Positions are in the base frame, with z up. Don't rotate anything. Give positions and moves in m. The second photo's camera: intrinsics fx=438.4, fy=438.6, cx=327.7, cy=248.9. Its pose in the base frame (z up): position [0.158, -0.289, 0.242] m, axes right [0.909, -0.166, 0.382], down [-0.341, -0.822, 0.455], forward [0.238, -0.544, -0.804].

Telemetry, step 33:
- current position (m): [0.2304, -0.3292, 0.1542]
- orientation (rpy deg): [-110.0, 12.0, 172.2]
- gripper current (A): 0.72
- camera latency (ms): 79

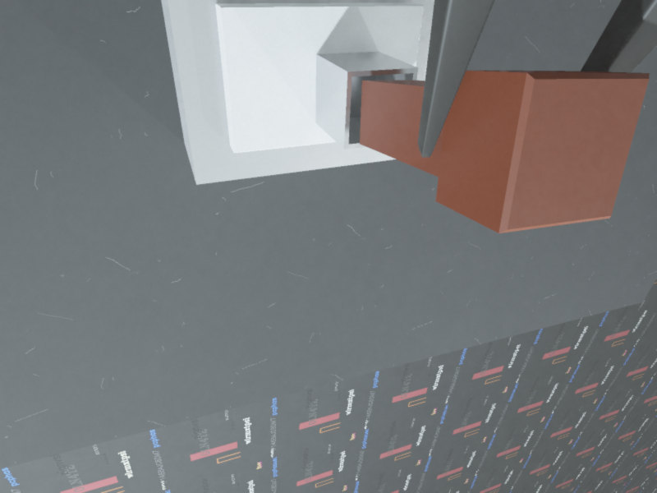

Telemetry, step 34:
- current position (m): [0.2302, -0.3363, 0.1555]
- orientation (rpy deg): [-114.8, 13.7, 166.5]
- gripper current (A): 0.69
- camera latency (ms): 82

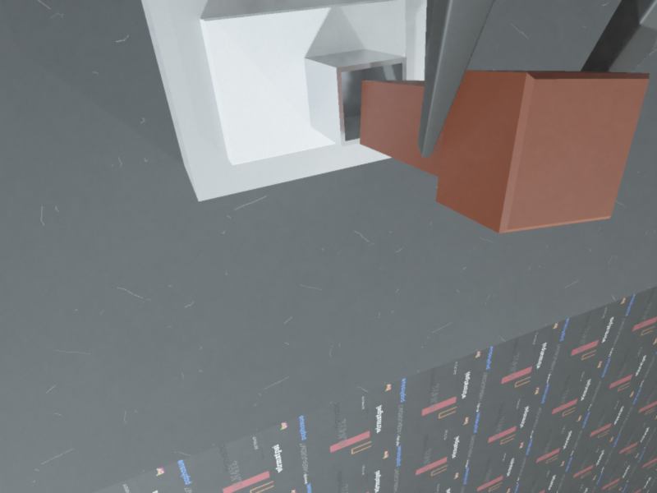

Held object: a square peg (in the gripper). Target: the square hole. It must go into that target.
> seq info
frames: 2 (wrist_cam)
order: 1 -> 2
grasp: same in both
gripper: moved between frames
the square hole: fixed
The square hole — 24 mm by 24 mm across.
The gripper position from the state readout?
[0.2302, -0.3363, 0.1555]
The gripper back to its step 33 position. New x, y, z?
[0.2304, -0.3292, 0.1542]
